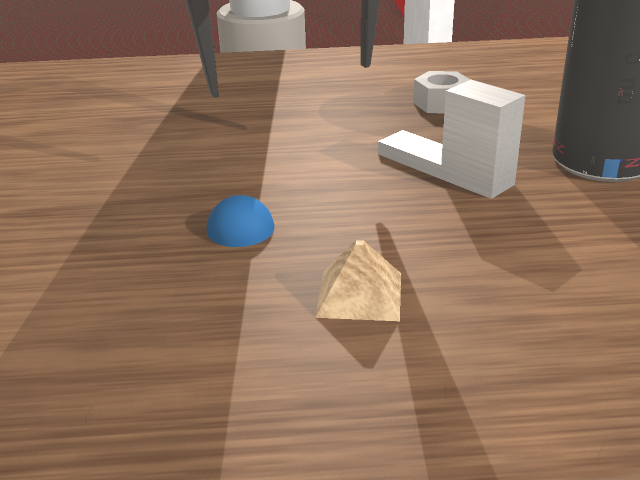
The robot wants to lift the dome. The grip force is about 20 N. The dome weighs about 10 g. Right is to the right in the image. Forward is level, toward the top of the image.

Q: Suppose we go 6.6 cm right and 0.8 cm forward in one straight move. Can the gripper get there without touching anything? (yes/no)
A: yes
